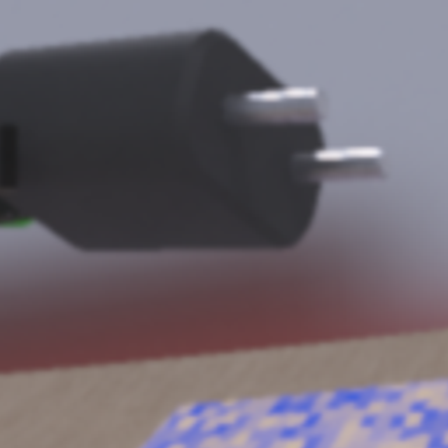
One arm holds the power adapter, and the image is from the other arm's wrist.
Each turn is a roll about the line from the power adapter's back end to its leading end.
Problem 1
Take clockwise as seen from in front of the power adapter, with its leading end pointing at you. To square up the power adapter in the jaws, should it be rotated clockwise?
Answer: No

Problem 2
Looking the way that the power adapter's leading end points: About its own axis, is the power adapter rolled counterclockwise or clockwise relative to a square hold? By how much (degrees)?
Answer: 25 degrees counterclockwise
